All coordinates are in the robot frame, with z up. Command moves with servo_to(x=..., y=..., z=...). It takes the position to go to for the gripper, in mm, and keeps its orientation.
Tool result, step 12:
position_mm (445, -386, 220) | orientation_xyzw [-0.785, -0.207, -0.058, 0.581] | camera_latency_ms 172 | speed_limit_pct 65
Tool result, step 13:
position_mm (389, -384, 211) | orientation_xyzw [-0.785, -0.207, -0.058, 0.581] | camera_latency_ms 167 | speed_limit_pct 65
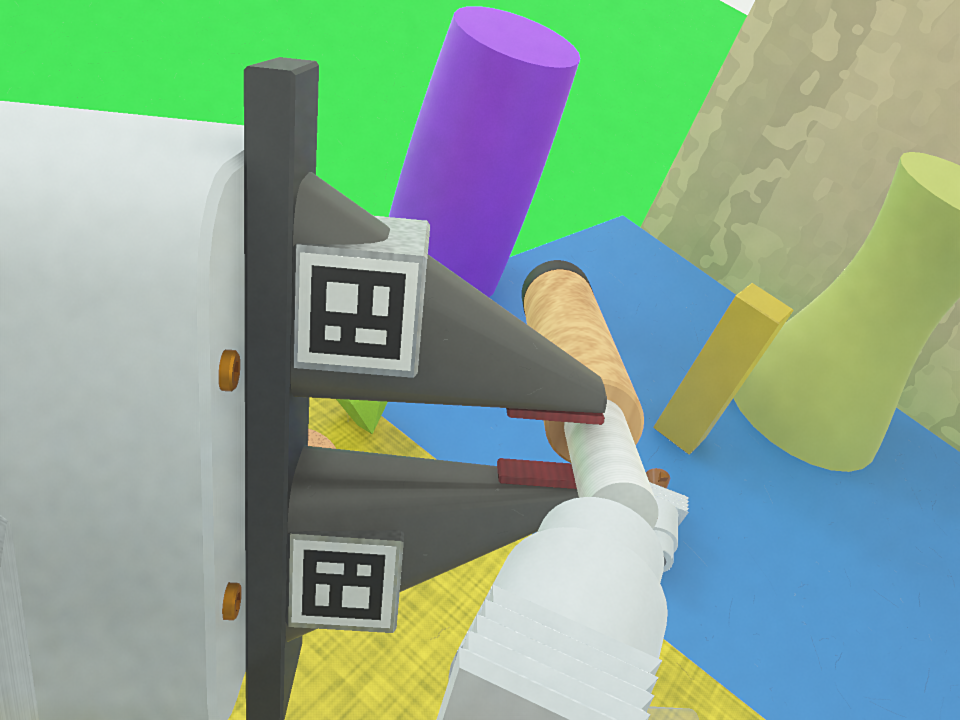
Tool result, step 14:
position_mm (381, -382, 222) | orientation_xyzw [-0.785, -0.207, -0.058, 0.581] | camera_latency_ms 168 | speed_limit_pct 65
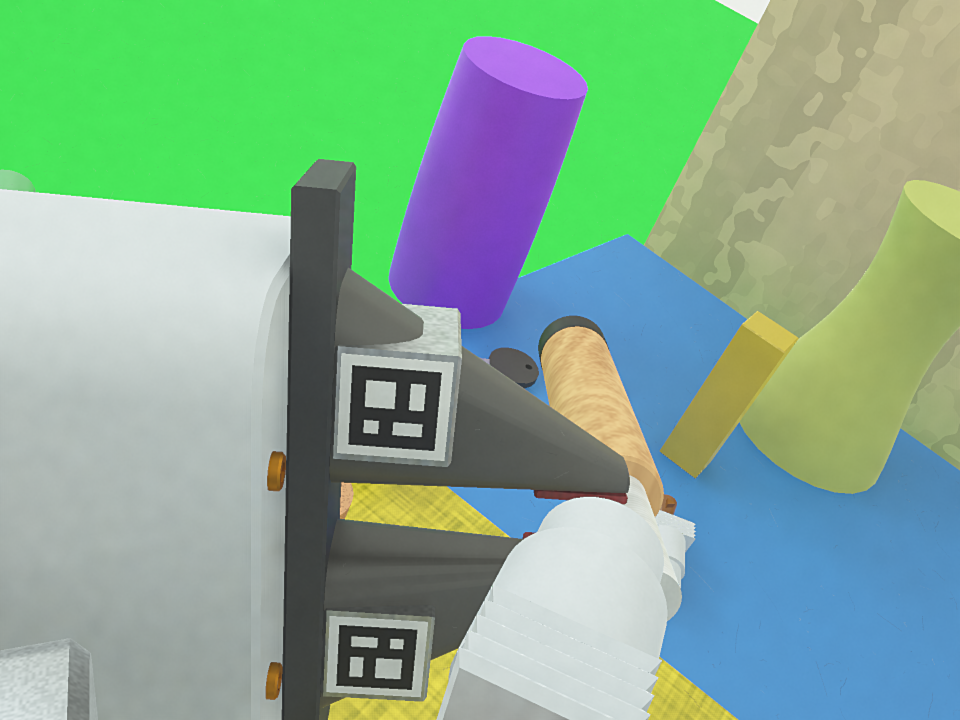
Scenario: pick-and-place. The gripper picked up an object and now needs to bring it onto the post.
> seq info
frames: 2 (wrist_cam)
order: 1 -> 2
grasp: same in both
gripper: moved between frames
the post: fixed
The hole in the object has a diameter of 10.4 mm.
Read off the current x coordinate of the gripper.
381 mm
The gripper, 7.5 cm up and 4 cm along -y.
servo_to(x=381, y=-422, z=297)
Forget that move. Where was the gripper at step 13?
(389, -384, 211)
